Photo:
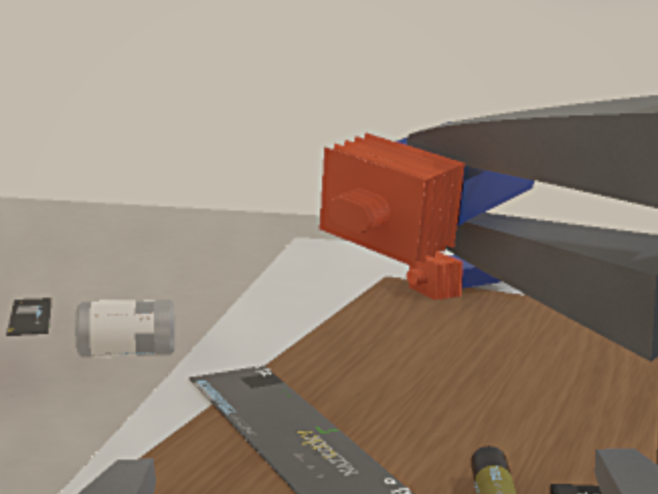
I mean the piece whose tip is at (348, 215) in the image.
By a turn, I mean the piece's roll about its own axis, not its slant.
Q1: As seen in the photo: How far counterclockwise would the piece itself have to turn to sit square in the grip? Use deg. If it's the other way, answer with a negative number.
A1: 9
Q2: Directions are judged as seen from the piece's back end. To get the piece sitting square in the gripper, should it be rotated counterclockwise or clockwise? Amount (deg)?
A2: 9° clockwise
